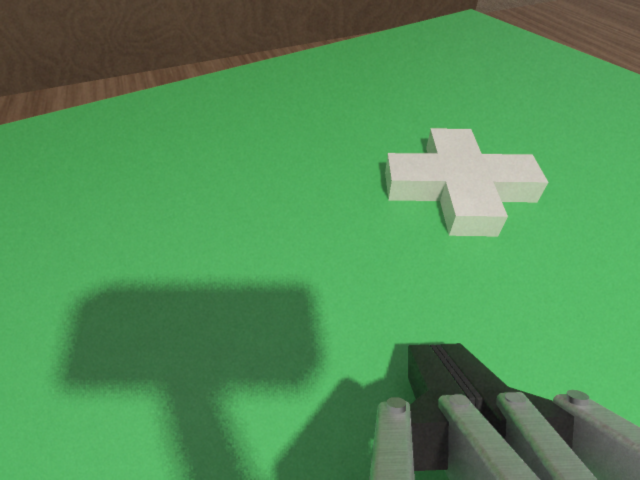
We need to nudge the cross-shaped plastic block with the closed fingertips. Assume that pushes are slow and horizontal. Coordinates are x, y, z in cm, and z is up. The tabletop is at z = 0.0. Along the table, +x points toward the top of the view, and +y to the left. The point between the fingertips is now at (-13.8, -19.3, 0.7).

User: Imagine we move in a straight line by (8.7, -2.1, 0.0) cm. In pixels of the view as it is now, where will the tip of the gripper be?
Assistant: (442, 192)

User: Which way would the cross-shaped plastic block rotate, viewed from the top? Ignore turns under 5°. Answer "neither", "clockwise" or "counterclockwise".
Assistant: neither

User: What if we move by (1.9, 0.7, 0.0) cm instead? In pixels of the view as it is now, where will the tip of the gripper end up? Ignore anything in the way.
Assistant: (405, 312)
